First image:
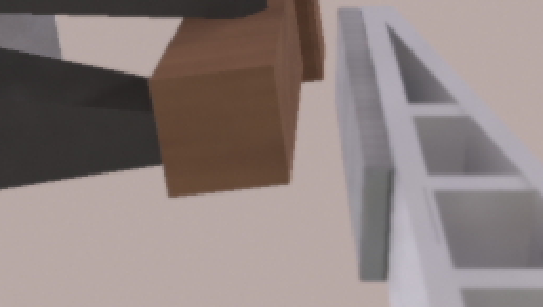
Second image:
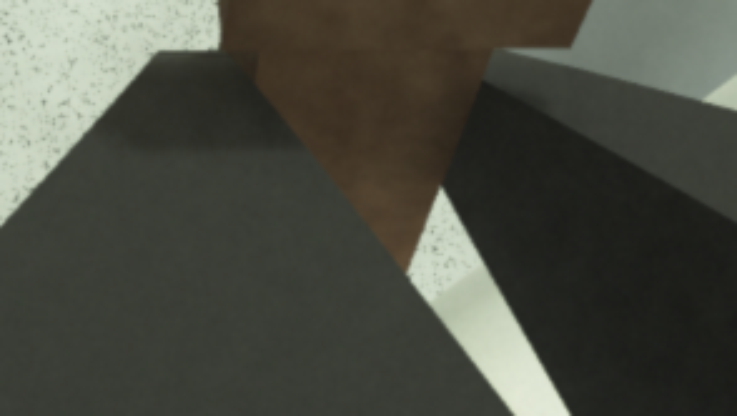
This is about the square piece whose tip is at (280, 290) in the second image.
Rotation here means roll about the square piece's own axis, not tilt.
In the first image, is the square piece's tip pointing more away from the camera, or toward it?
Toward
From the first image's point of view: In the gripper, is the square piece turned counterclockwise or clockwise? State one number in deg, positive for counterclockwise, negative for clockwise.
0.7
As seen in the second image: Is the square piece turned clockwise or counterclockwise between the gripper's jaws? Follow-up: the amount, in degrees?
Clockwise, 0.7°
